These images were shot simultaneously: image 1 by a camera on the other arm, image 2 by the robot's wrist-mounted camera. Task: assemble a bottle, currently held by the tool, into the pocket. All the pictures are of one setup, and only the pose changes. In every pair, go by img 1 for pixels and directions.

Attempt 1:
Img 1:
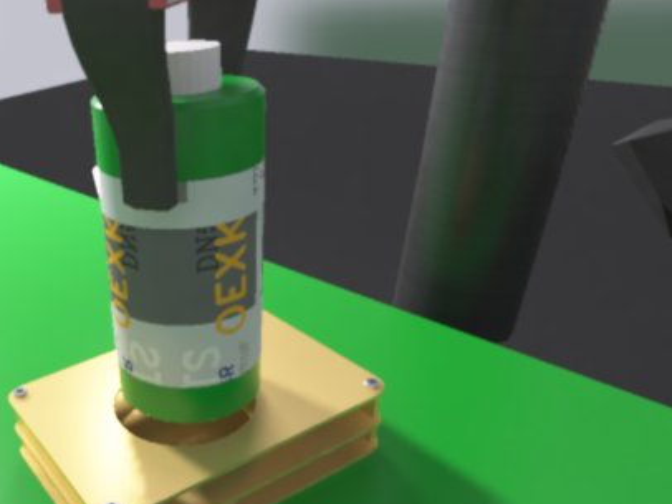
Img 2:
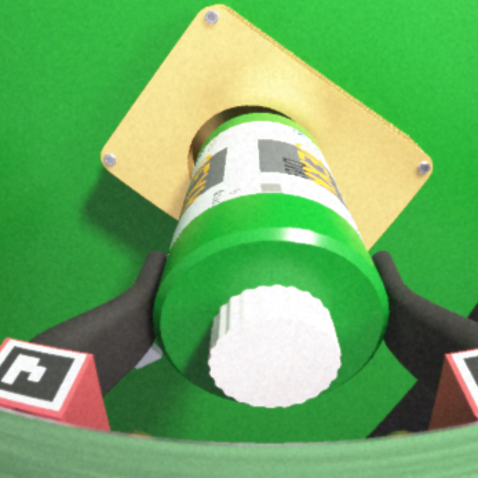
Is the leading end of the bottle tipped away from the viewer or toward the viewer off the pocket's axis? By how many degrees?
2° toward
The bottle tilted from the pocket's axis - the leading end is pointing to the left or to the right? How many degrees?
1° left
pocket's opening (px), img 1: (183, 399)
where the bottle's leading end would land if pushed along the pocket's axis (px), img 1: (190, 394)

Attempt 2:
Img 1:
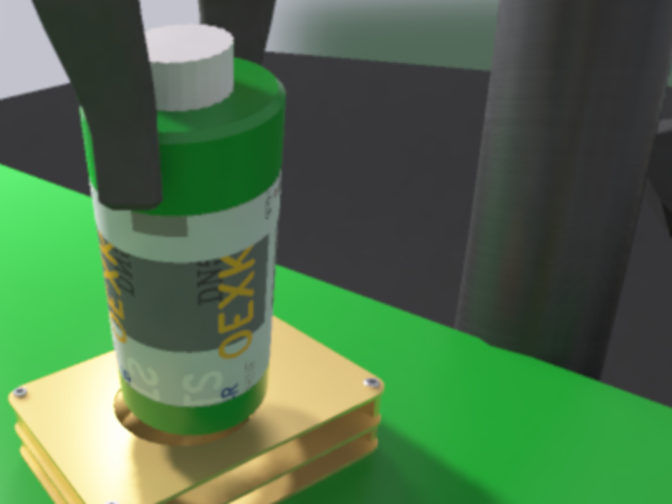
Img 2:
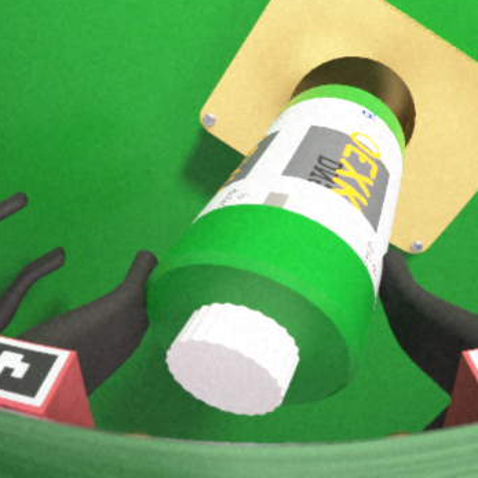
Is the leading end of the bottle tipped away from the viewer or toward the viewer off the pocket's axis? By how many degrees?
11° away
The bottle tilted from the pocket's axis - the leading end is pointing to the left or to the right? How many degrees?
0°
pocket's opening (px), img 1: (183, 399)
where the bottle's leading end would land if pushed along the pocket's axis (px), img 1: (195, 410)

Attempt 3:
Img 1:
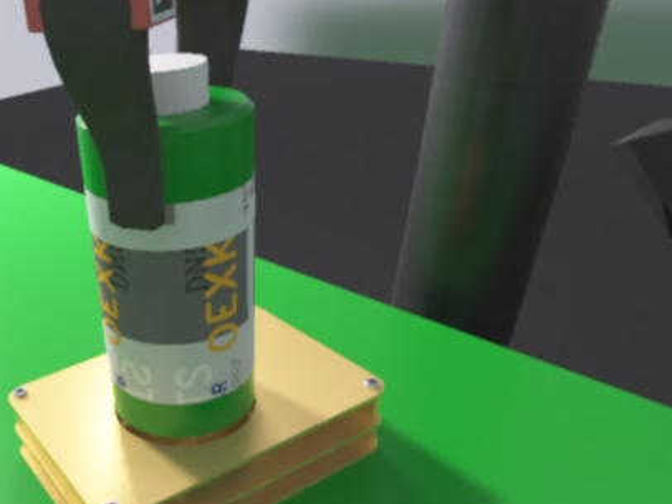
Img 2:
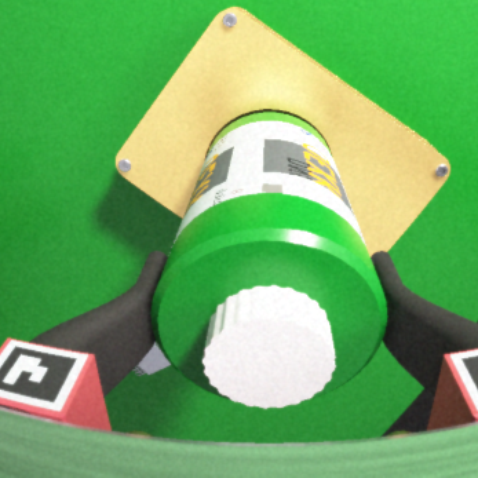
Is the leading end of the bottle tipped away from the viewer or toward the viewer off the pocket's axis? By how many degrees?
0°
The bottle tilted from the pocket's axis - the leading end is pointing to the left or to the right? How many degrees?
0°
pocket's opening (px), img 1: (183, 399)
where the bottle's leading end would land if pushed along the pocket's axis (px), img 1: (183, 399)

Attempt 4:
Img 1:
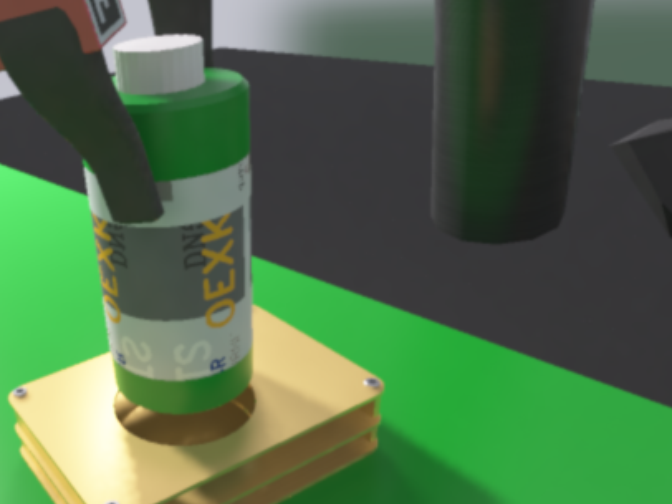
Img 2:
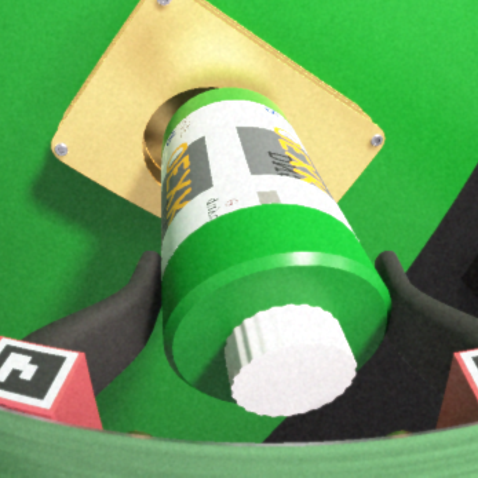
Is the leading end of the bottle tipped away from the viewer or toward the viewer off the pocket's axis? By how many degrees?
0°
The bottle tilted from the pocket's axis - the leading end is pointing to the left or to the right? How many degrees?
1° right
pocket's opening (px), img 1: (183, 399)
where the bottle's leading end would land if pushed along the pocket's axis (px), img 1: (184, 386)
